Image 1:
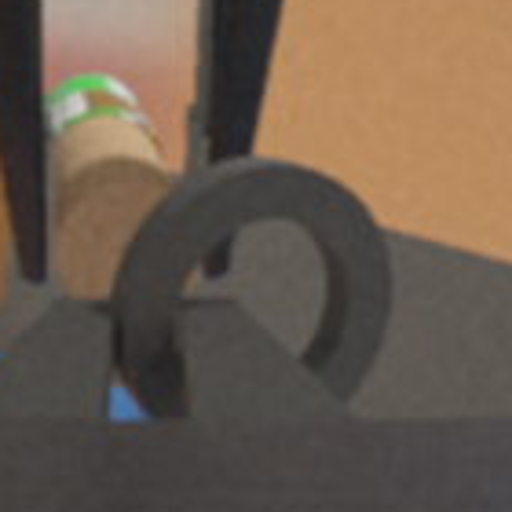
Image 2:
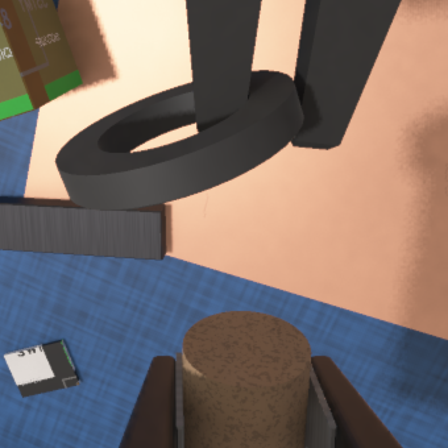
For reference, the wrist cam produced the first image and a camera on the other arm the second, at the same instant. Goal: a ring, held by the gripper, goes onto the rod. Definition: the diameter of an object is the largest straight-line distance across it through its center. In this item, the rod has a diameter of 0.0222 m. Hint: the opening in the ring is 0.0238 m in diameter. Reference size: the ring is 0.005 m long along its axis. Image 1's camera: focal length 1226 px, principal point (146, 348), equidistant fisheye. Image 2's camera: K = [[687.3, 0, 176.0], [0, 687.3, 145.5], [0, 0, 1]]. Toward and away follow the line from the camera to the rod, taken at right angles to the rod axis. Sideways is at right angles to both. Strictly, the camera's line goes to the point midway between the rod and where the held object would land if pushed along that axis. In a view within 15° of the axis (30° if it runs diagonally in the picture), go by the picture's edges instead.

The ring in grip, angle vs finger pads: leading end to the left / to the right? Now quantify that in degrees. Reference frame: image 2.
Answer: Right, 24°
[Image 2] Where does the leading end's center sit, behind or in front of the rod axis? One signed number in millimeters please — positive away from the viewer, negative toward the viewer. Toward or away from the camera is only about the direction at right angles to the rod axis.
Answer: -5
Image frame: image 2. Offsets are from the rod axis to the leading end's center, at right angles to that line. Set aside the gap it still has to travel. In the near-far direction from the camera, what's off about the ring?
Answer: It's too near the camera.
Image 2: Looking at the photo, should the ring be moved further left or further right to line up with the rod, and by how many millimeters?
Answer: Further right, 11 mm
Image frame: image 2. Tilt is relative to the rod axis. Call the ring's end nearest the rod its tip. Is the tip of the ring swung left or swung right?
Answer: It's swung right.
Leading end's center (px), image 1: (244, 303)
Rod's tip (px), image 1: (129, 252)
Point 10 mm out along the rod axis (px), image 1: (134, 271)
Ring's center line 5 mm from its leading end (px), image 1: (264, 315)
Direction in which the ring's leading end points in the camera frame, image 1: [-0.41, -0.32, 0.85]
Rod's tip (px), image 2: (246, 345)
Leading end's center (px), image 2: (184, 150)
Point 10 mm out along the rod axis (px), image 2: (248, 295)
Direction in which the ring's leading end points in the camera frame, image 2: [0.32, 0.90, 0.30]
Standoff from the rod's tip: 37 mm
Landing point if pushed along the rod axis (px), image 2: (182, 359)
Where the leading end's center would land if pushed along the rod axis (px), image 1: (201, 226)
